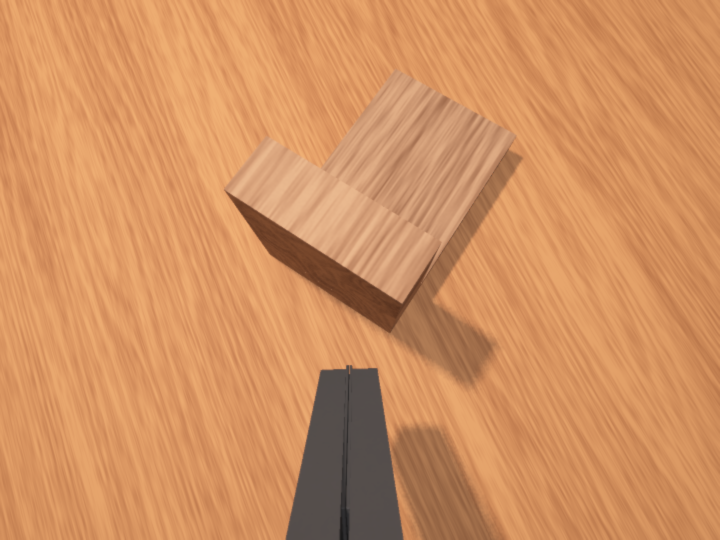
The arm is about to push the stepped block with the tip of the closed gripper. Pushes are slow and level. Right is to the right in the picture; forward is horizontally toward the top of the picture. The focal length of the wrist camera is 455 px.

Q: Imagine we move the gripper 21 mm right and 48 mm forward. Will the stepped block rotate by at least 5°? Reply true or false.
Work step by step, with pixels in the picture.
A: The push goes from (350, 384) to (421, 216).
In the picture, it goes mostly up.
The center of mass is at (370, 214). Projected to the push's height, it's at (371, 182).
The push's line passes right of the center of mass.
Pushing up, right of the center of mass, turns it counterclockwise.
Answer: true
